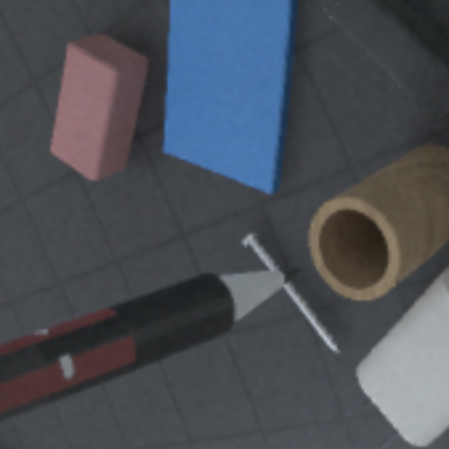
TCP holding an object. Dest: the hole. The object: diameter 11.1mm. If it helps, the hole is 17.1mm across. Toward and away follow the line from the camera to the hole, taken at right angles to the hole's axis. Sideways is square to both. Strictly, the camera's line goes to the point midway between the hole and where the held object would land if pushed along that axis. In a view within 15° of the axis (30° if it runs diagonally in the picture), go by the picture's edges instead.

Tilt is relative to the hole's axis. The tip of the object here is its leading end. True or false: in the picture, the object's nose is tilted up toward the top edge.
False

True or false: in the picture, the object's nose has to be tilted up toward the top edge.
True

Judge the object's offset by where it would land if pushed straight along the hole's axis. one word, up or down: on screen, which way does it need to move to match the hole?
down

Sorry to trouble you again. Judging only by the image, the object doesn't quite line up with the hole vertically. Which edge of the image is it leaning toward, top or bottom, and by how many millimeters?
Top, 3 mm

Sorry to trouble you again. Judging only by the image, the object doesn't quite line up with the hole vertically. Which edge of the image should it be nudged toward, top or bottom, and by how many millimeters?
Bottom, 3 mm

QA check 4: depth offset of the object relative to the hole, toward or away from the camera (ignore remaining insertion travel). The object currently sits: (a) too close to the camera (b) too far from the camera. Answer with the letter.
a

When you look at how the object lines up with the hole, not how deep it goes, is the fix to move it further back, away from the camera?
Yes

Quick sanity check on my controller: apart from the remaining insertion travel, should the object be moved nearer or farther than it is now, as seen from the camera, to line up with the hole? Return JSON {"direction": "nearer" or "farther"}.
{"direction": "farther"}

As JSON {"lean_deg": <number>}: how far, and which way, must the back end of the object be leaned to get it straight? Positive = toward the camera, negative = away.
{"lean_deg": 6.2}

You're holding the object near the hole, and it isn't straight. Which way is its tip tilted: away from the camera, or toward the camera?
toward
